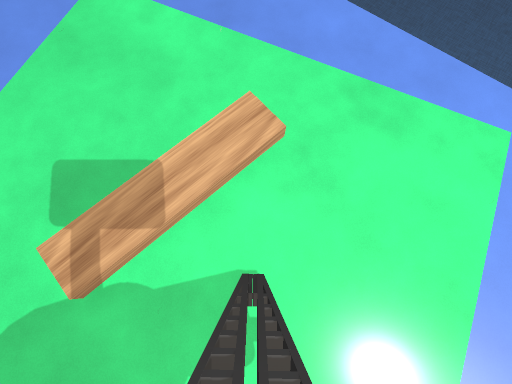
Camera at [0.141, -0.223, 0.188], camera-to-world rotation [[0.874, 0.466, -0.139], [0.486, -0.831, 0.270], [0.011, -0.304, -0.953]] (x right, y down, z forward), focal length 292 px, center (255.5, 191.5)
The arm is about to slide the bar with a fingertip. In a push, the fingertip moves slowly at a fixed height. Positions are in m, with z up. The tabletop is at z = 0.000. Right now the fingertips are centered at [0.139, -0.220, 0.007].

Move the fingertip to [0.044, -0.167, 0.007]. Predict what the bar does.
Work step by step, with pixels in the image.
The push goes from [252, 279] to [169, 138].
In the image, it goes mostly up.
The center of mass is at [172, 186].
The push's line passes right of the center of mass.
Pushing up, right of the center of mass, turns it counterclockwise.
Answer: It slides, and turns counterclockwise by about 35° (seen from above).

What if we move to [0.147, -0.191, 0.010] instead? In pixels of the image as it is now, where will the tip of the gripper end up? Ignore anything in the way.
[286, 241]

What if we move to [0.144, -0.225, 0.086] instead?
[257, 294]

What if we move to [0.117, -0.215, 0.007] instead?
[224, 252]

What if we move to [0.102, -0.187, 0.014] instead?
[226, 200]
